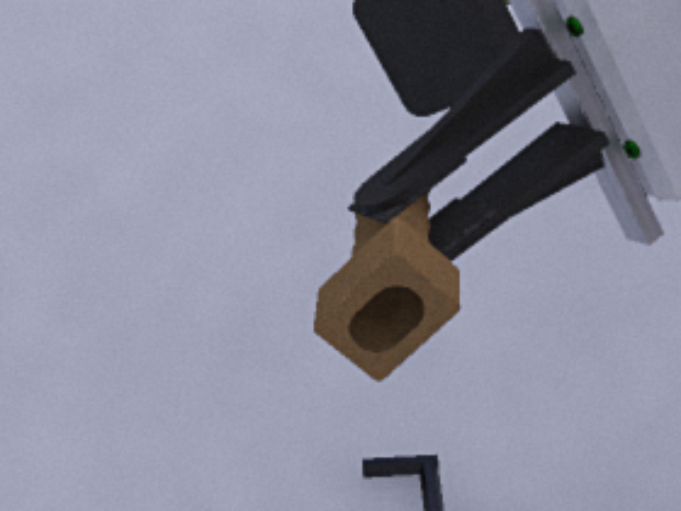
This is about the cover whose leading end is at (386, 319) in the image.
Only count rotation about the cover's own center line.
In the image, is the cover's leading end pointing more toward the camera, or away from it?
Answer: Toward
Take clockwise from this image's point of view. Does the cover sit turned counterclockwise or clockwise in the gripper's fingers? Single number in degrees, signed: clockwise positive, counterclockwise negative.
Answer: -19
